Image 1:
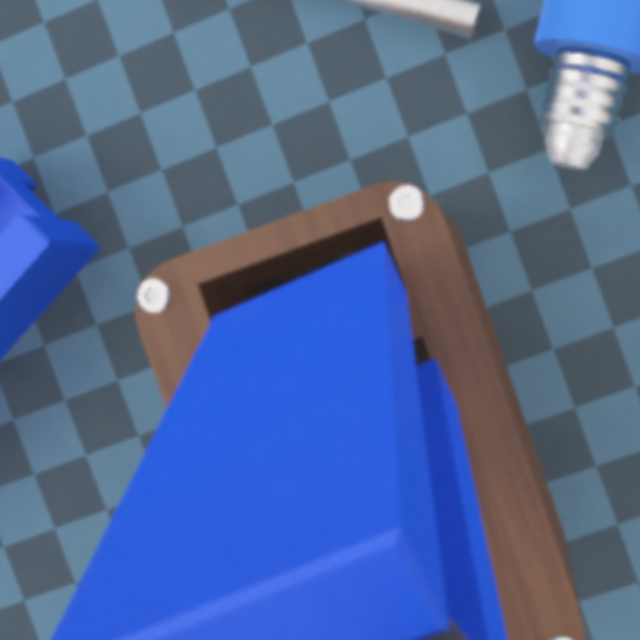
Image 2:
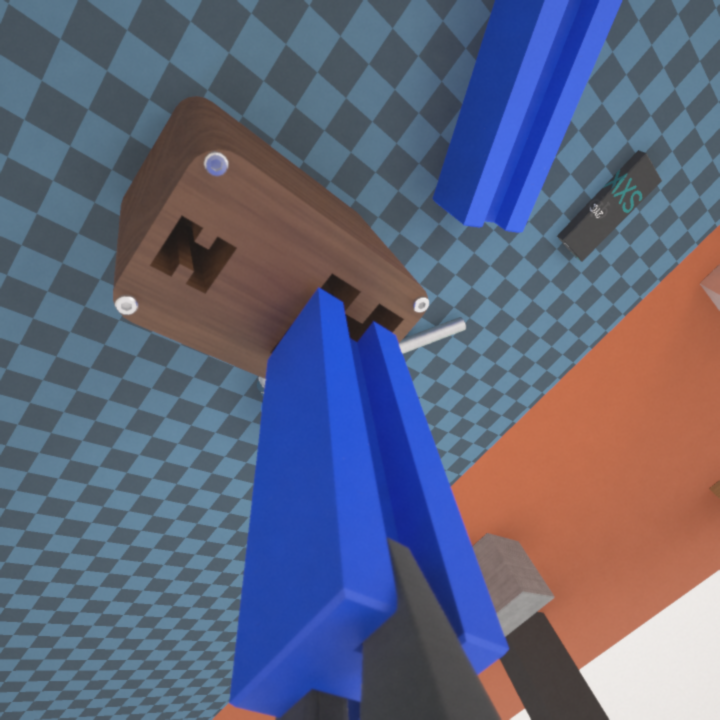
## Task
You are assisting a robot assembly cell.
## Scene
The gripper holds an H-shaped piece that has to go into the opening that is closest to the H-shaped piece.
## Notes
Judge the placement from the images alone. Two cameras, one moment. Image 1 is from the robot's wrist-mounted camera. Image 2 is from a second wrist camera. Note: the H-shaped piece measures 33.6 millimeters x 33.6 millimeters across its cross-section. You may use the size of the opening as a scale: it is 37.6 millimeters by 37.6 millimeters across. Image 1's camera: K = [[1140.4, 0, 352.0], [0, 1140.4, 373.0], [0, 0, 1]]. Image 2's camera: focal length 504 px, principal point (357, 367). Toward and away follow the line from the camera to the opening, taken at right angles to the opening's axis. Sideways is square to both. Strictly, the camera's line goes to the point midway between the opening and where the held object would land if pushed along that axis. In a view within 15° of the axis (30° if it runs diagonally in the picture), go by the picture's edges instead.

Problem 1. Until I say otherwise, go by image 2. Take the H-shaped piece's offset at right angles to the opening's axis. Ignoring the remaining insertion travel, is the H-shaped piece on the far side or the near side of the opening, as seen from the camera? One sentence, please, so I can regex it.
It is on the near side.
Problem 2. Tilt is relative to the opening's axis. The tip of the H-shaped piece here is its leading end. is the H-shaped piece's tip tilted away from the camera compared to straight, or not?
yes
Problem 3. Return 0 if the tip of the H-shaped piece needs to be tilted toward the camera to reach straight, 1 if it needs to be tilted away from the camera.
0
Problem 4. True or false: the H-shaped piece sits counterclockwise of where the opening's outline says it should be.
True.
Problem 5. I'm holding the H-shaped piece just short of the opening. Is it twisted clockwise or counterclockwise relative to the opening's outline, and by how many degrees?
Counterclockwise, 4 degrees.
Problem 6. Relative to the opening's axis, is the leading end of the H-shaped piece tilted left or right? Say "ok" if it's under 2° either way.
Right
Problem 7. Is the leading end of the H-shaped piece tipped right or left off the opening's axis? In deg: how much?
Right, 9°
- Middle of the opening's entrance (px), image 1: (320, 344)
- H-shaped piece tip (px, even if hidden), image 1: (336, 360)
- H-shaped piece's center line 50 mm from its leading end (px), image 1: (326, 464)
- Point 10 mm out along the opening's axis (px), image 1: (311, 347)
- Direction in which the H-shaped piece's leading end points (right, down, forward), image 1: [0.01, -0.31, 0.95]
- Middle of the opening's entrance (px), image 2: (338, 335)
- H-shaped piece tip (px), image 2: (331, 346)
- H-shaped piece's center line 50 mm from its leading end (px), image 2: (341, 430)
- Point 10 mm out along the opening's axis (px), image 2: (346, 350)
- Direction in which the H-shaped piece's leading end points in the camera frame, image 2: [-0.10, -0.50, 0.86]
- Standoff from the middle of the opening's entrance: 6.2 mm
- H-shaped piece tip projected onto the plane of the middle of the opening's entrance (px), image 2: (326, 337)
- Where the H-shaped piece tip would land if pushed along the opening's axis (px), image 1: (341, 358)
